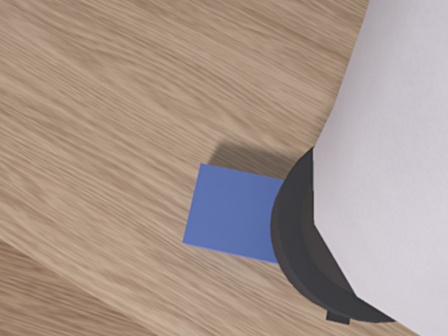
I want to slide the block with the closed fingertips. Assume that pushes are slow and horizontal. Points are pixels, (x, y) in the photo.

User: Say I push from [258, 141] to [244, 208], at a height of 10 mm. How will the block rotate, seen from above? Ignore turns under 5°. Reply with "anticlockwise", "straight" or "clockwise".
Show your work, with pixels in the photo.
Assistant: In the photo, it goes mostly down.
The center of mass is at [243, 215].
The push's line passes through the center of mass.
Pushing down, through the center of mass, slides it with almost no turn.
Answer: straight
